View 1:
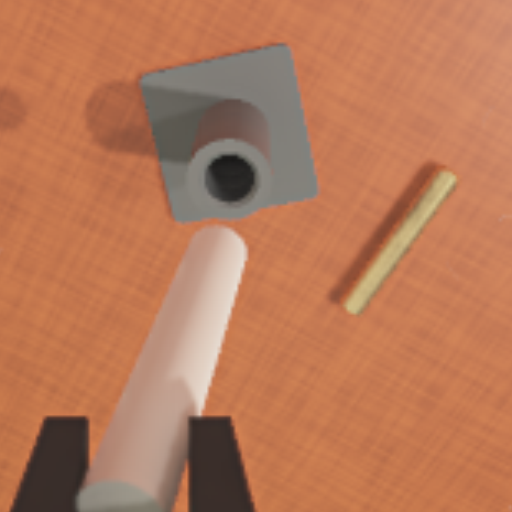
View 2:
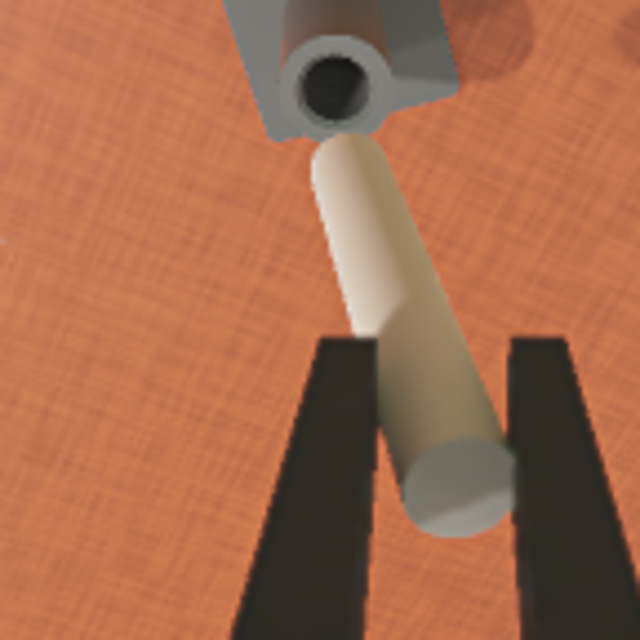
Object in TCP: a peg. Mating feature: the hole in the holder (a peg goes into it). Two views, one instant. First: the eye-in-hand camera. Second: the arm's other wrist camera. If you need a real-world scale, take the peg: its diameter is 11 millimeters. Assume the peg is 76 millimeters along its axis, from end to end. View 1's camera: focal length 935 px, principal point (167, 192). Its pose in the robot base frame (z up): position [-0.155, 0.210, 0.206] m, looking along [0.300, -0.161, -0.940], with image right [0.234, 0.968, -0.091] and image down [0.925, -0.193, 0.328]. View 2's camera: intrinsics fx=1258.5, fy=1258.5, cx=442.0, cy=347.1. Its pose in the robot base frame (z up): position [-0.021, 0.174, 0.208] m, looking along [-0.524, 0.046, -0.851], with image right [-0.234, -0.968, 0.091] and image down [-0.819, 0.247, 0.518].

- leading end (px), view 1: (217, 252)
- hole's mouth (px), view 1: (229, 180)
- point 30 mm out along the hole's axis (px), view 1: (224, 229)
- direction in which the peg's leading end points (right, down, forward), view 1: [0.19, -0.34, 0.92]
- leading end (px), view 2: (349, 169)
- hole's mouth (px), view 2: (336, 91)
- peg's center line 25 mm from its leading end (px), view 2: (376, 245)
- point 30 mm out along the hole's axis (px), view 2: (340, 162)
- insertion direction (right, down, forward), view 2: [-0.09, -0.52, 0.85]
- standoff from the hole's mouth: 37.3 mm
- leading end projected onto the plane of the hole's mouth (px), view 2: (342, 80)
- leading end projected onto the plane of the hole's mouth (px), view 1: (223, 188)
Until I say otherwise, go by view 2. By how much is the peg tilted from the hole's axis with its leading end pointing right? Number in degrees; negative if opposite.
-6
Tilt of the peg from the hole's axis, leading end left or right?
left
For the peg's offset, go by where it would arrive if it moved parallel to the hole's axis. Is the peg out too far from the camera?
No
